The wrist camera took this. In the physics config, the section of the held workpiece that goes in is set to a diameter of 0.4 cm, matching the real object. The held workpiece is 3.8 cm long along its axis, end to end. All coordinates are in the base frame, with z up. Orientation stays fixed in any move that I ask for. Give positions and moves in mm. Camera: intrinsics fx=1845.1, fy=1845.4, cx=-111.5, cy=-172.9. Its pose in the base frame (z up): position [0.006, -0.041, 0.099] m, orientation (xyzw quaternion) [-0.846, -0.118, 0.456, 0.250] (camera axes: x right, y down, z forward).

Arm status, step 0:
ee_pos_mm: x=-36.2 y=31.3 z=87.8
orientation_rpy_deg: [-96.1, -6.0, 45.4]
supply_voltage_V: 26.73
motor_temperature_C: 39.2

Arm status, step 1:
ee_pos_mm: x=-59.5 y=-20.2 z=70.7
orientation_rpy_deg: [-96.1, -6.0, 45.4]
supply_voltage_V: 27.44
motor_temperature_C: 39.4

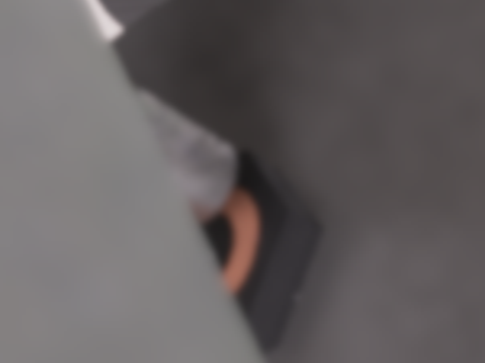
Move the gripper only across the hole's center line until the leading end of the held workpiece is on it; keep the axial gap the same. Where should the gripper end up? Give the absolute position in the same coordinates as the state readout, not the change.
x=-59.9 y=-22.8 z=70.6
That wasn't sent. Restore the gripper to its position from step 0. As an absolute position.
x=-36.2 y=31.3 z=87.8
